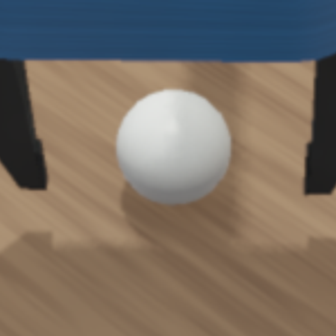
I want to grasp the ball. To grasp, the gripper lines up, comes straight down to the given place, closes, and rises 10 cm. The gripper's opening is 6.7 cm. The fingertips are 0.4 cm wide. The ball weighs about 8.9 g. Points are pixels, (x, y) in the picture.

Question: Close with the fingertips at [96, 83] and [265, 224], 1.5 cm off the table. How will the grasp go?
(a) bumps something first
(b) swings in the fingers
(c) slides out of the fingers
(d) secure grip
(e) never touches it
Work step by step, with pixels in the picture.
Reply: Way in: clear.
The fingers overlap it by 1.5 cm from their tips.
Width at the pads: 2.9 cm
Once gripped, the pads press on it head-on.
Weight: about 8.9 g
Center of mass: [173, 147], 0.0 cm horizontally from the middle of where it's gripped
The pads can hold that.
Answer: d
